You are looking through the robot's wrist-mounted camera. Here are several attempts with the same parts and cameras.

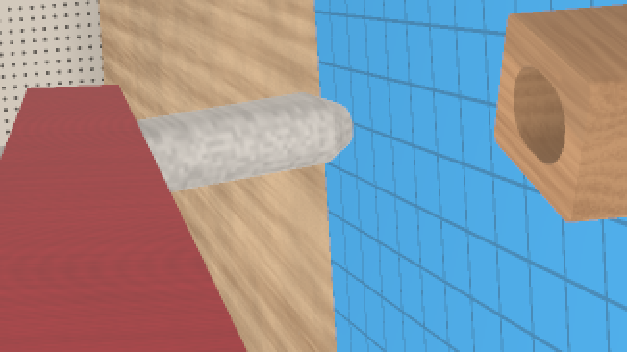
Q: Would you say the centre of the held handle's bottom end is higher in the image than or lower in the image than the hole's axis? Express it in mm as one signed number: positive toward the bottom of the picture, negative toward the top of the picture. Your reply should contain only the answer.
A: -1.4
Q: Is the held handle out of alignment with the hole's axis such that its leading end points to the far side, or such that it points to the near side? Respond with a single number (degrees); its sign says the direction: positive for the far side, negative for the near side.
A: 9
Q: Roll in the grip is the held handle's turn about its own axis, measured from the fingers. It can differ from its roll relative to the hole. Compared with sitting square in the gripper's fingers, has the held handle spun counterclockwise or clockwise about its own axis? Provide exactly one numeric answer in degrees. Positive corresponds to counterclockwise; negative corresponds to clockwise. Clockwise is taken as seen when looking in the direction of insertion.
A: 9
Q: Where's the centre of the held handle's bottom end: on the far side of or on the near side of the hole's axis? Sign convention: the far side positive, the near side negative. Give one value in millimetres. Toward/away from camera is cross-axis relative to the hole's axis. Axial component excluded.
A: -2.0
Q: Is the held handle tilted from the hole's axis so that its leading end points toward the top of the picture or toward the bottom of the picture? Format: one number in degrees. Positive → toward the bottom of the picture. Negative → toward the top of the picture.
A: -5
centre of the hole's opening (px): (538, 114)
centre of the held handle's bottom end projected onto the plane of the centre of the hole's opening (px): (543, 104)

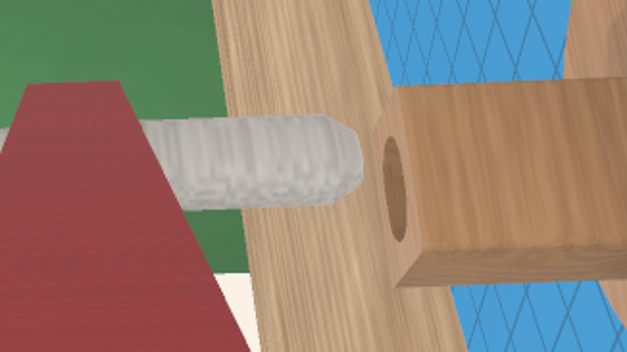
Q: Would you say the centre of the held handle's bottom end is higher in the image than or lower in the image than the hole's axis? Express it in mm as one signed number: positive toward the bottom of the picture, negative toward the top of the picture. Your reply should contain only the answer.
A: -4.6
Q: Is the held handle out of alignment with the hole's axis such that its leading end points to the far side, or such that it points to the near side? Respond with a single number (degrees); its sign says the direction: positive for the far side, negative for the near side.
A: 3
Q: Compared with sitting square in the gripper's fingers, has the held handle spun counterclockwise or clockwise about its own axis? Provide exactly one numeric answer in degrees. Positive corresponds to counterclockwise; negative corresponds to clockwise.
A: -31
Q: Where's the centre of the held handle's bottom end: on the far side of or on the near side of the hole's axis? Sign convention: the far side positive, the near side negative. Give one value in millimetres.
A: -22.8
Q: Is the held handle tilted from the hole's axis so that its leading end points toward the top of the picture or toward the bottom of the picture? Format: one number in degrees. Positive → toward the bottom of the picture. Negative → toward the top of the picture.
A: 0
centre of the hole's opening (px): (394, 188)
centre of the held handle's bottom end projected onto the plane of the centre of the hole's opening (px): (432, 154)

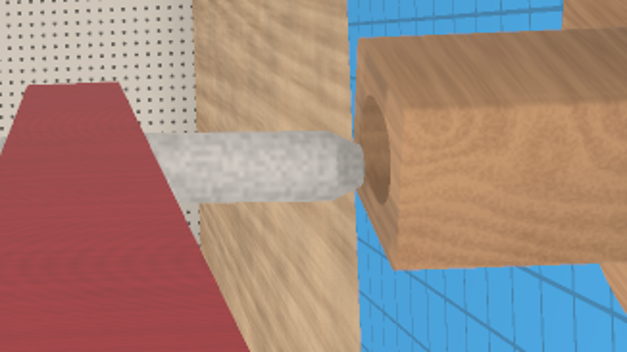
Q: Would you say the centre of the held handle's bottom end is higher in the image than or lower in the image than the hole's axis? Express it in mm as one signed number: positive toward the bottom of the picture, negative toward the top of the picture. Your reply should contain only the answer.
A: 2.0
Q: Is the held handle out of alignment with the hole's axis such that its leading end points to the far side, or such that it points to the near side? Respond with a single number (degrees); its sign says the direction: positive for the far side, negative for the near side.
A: 1
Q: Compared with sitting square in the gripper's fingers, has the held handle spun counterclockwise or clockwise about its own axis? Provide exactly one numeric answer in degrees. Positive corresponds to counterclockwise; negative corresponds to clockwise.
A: 23
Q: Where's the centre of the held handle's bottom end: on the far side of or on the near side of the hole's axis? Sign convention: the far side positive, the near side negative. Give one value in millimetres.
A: 7.0
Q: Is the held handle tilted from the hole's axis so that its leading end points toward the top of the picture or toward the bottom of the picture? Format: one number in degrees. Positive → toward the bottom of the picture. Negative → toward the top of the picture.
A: 1
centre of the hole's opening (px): (375, 149)
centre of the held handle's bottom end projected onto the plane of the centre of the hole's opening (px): (364, 164)

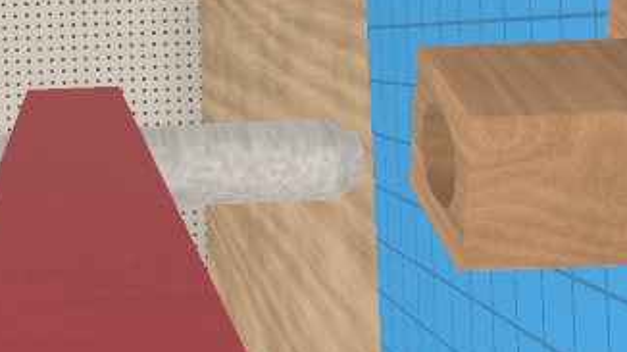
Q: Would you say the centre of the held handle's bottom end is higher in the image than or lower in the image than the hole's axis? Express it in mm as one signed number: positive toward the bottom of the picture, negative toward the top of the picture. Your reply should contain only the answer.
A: 0.0
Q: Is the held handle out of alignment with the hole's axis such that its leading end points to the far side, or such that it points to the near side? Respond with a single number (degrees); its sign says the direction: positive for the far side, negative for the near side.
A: 0
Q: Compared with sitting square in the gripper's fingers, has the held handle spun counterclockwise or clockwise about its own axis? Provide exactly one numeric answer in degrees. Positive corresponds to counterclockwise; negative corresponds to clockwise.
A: 0
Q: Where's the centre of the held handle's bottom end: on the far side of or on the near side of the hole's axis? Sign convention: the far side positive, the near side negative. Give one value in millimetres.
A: 0.0
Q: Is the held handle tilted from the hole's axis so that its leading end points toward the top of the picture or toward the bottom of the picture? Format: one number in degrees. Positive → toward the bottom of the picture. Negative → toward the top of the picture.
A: 0
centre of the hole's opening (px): (437, 154)
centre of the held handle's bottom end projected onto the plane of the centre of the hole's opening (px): (437, 154)

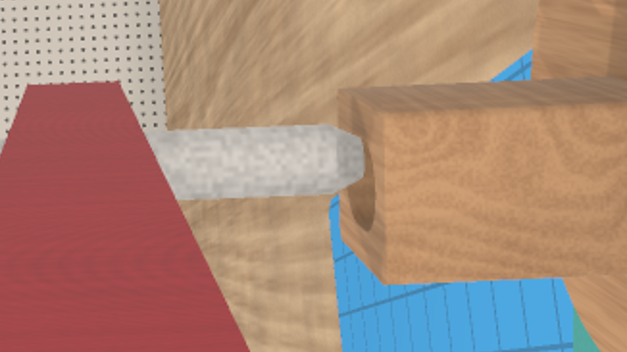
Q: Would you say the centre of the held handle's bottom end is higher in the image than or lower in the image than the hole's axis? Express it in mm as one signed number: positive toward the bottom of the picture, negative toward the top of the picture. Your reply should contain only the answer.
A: -3.1
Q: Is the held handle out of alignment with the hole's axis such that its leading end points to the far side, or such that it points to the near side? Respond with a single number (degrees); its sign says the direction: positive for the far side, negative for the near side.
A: -1
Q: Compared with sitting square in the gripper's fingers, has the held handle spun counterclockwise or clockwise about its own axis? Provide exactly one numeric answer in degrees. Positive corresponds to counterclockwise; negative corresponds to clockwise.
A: 25
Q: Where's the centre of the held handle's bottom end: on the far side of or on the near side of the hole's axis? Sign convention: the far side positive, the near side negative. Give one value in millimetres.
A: -0.8
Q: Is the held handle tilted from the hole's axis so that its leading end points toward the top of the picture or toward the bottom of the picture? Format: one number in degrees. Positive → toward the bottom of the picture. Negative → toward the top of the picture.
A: 0
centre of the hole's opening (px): (360, 181)
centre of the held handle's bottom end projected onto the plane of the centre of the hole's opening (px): (359, 157)

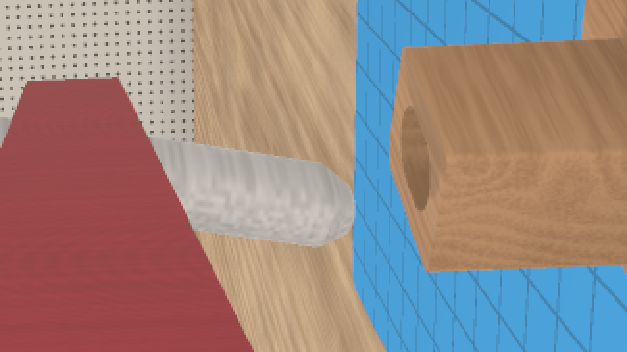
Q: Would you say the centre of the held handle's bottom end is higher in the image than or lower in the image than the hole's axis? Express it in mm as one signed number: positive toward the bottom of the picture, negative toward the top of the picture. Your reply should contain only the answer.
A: 6.7
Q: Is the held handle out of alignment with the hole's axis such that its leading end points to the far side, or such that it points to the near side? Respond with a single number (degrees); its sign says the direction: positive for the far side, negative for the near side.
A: 10
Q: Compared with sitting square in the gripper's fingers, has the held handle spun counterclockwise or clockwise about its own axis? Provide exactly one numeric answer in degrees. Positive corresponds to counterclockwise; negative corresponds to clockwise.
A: -14
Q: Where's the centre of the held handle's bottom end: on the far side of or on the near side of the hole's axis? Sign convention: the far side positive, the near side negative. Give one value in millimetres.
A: -7.0
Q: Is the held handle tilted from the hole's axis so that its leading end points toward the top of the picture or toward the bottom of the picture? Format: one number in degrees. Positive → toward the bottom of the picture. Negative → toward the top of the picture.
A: 10
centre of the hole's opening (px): (414, 157)
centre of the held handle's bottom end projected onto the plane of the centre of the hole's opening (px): (431, 205)

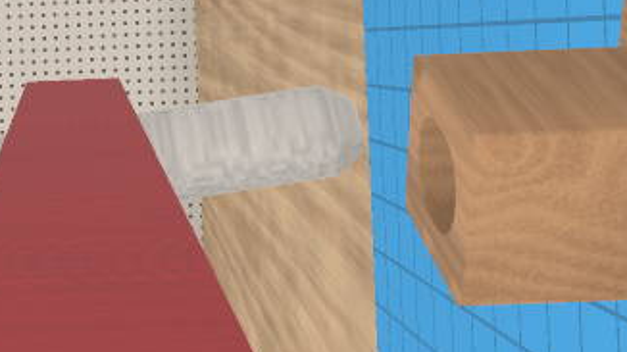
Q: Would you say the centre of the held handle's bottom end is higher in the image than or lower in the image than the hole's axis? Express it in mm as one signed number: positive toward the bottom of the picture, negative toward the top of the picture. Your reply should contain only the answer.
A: -6.5
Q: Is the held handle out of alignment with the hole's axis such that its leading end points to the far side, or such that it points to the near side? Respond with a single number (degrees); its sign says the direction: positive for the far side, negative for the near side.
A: -3
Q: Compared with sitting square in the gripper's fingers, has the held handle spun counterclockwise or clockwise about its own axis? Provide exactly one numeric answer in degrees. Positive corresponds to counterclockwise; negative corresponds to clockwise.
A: -30
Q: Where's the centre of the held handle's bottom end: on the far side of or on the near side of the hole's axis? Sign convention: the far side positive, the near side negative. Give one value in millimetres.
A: 15.2
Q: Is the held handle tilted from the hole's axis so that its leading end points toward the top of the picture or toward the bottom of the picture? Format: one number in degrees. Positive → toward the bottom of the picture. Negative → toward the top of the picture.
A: -6
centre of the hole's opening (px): (436, 174)
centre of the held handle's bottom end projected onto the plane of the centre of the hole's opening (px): (401, 124)

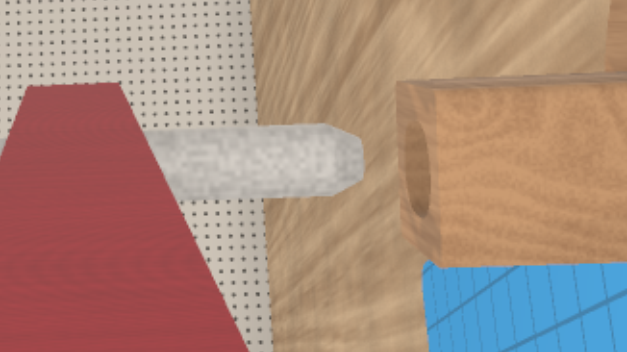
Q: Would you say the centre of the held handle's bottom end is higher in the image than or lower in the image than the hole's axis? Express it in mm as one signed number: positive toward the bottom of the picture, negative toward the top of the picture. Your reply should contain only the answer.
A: -1.6
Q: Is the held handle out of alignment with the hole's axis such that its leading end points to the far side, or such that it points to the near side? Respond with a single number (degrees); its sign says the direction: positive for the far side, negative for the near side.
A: 0
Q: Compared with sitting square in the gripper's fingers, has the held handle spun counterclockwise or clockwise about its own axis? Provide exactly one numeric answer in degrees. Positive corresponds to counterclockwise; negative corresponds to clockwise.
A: 20
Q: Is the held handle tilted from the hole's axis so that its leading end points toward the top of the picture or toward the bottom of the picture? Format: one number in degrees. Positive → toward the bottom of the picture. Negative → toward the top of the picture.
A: 0
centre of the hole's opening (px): (416, 168)
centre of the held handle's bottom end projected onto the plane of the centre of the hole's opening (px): (416, 155)
